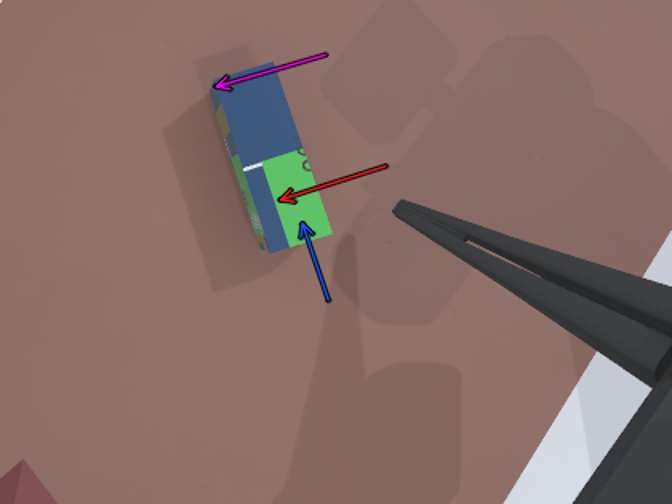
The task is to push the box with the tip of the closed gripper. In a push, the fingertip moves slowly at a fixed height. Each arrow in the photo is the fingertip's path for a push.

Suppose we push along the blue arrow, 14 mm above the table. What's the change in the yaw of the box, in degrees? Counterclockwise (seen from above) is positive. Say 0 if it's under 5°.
0
